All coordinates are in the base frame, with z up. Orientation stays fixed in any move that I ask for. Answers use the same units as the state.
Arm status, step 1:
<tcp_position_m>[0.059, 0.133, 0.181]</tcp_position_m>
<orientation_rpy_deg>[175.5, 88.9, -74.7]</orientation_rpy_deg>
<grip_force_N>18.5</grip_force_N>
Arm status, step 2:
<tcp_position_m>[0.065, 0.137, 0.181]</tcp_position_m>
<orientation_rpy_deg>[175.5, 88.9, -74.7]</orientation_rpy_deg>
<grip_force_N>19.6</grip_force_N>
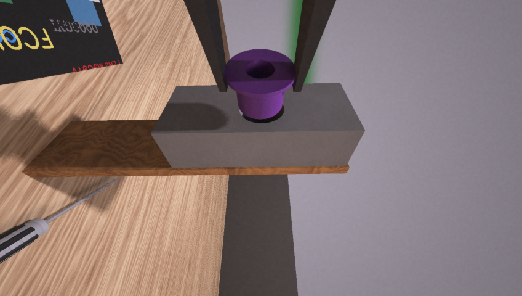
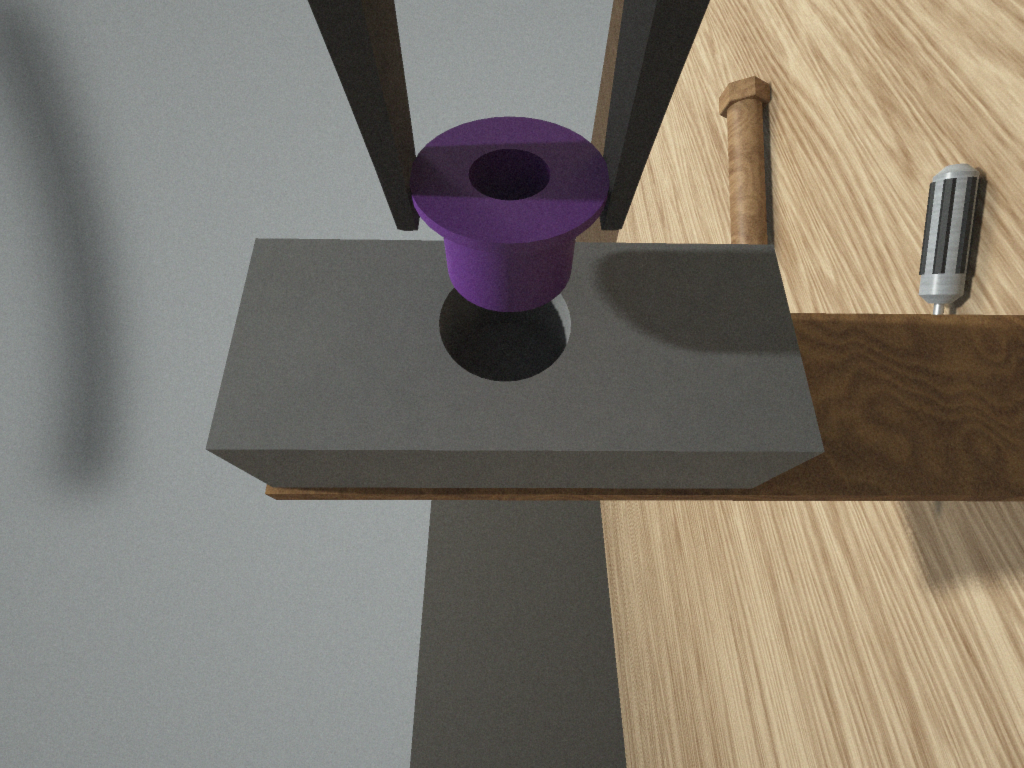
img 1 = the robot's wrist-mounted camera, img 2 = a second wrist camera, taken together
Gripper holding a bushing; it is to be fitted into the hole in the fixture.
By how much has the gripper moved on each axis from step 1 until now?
[0.006, 0.004, 0.000]
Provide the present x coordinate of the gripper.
0.065 m
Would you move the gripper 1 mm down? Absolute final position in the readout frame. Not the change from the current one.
[0.065, 0.137, 0.180]
